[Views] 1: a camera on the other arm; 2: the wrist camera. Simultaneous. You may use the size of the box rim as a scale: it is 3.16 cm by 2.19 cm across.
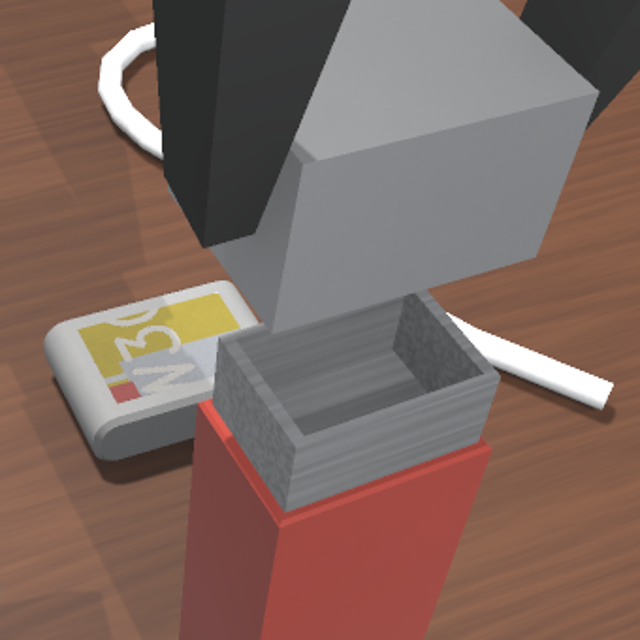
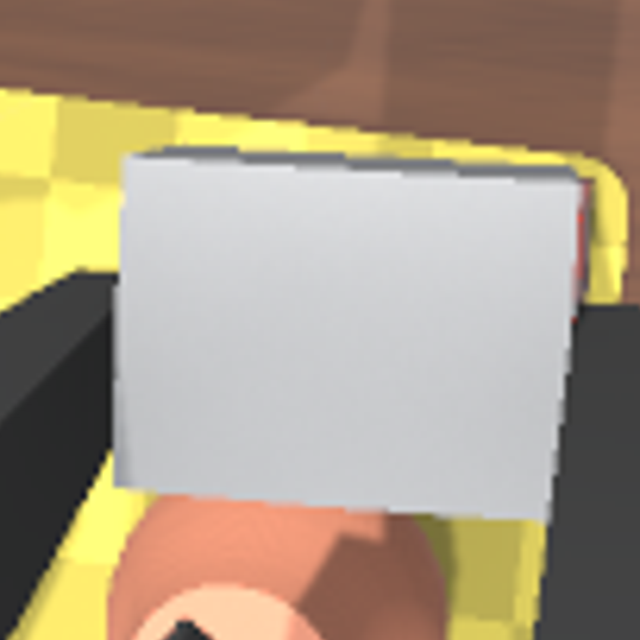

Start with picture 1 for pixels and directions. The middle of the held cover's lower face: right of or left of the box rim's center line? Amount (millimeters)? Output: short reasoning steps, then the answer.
Leading end at (349, 225), box rim at (358, 356)
Gap along the axis ≈ 18.8 mm
Pushed straight on, it lands at (329, 334)
Its miss has a component of 33.3 px left
Scale that way ≈ 7.38 px/mm
Offset = 33.3 / 7.38 = 4.5 mm
Final answer: Left, 4.5 mm
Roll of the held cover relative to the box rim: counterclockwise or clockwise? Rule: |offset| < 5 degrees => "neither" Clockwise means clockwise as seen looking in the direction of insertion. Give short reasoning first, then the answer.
Across its leading end, its midline runs from (216, 260) to (472, 192)
Matched to the box rim, that would run from (216, 260) to (472, 192)
So it's rolled about 0°
Final answer: neither
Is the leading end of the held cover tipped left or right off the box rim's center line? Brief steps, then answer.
Leading end at (349, 225)
20 mm back along its center line: (382, 83)
If it were straight, that would be at (376, 83)
The difference has a component of 5.9 px right
At about 8.9 px/mm, that's 5.9 / 8.9 = 0.7 mm
Its tail end leans asin(0.7 / 20) = 2° that way, so its leading end points left
Final answer: Left
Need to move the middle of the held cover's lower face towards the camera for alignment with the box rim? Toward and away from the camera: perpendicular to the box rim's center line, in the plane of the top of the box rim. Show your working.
Leading end at (349, 225), box rim at (358, 356)
Gap along the axis ≈ 18.8 mm
Pushed straight on, it lands at (329, 334)
Its miss has a component of 16.3 px away from the camera
Scale that way ≈ 5.13 px/mm
Offset = 16.3 / 5.13 = 3.2 mm
Final answer: Yes
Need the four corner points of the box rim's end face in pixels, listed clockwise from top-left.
(218, 336), (414, 275), (501, 376), (296, 447)
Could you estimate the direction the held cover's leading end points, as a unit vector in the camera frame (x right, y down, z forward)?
[-0.08, 0.61, 0.79]
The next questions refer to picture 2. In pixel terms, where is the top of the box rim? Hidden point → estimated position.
(407, 334)
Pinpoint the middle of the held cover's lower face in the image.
(370, 303)
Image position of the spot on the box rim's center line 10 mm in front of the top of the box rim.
(395, 347)
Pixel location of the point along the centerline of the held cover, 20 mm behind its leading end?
(345, 334)
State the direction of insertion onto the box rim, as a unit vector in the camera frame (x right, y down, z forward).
[0.09, 0.02, 1.00]
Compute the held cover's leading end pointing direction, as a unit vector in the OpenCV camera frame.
[0.06, 0.01, 1.00]
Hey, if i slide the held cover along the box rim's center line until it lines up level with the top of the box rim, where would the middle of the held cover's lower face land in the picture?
(394, 282)
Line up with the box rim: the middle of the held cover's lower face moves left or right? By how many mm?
Right, 1.3 mm
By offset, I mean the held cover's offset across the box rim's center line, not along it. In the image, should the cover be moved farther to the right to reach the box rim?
Yes
